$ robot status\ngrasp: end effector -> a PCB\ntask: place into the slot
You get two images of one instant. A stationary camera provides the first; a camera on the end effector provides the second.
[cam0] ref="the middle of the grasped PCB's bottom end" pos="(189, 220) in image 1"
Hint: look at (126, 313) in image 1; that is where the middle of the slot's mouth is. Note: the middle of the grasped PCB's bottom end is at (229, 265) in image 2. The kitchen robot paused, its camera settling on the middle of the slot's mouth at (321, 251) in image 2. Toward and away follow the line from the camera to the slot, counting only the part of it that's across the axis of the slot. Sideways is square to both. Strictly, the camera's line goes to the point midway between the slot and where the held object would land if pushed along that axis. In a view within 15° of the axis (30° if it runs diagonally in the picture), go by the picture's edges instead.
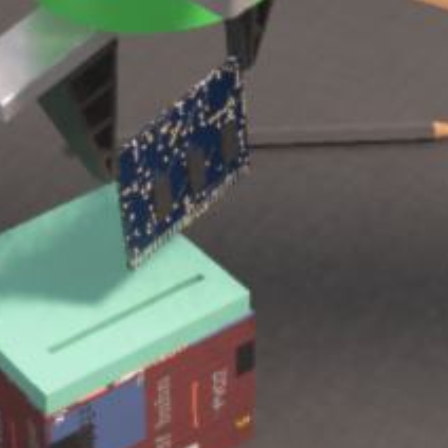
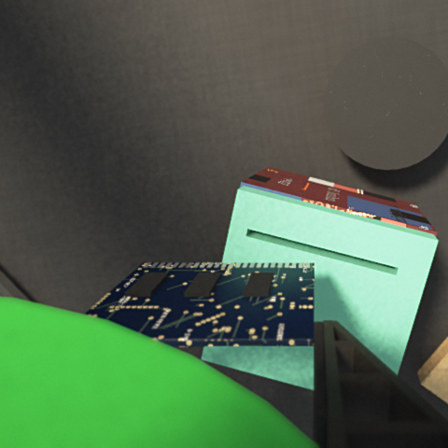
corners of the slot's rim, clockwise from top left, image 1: (45, 349), (199, 273), (205, 278), (51, 354)
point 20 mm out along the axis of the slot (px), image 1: (124, 255)
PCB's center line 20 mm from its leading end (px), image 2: (211, 295)
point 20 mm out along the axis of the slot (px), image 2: (316, 275)
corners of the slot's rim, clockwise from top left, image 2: (247, 228), (398, 267), (396, 275), (245, 236)
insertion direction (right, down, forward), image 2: [0.07, -0.14, 0.99]
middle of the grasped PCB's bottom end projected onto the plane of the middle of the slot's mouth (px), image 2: (243, 248)
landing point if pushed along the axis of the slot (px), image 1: (190, 265)
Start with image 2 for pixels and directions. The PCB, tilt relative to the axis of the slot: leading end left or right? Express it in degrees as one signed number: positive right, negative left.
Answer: -5
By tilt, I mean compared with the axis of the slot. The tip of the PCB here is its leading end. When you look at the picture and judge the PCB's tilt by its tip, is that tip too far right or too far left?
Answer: The tip is too far left.
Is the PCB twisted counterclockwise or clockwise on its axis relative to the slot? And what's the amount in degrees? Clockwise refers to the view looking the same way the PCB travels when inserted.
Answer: 14° counterclockwise
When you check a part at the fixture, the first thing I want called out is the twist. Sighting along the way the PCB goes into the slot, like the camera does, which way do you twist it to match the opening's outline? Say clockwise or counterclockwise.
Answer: clockwise
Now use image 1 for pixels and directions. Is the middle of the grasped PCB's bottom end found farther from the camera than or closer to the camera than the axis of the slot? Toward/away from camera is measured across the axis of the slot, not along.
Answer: farther
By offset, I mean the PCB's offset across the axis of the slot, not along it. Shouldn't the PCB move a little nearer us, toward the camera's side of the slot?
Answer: Yes
